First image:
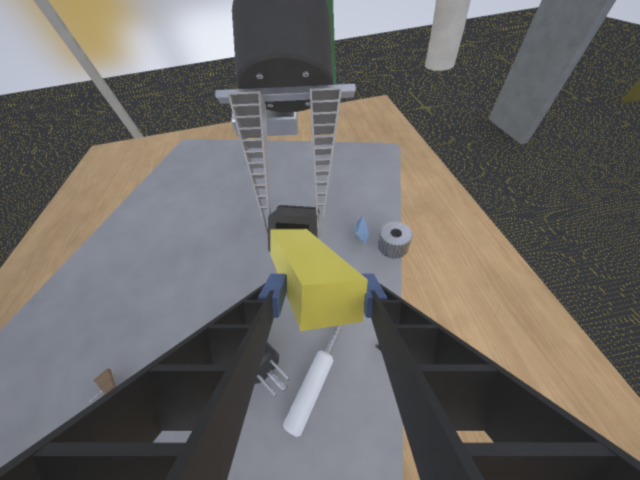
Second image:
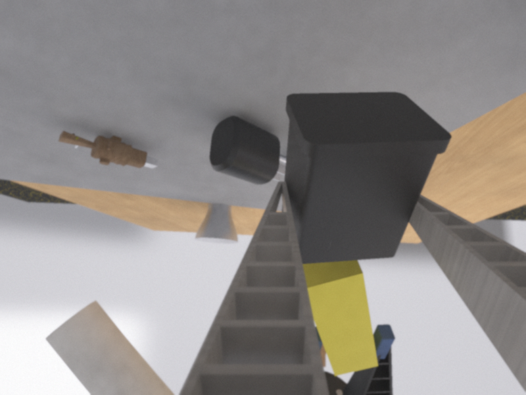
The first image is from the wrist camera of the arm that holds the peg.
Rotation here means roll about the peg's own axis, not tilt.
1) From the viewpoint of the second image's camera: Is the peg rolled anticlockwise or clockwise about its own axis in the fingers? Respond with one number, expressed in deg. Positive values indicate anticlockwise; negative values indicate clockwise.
+3

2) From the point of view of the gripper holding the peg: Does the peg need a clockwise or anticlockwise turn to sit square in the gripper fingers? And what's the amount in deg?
Anticlockwise, 3°

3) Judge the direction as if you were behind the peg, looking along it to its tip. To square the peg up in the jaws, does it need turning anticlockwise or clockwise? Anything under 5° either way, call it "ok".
ok
